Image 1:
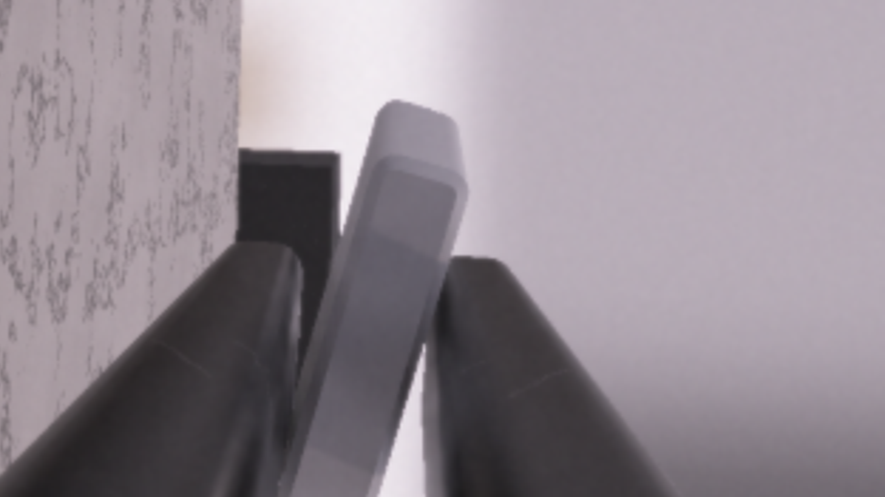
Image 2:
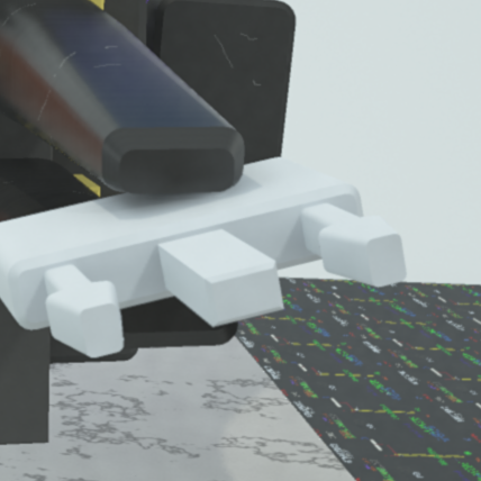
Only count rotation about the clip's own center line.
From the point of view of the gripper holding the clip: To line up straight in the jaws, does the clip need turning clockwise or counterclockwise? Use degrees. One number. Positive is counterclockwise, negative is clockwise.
12
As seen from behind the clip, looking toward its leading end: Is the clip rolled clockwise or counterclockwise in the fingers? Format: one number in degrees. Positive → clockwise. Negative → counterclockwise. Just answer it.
12
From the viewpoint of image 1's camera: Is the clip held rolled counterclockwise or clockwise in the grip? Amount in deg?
12 degrees clockwise
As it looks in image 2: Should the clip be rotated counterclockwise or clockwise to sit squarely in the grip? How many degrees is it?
12 degrees clockwise
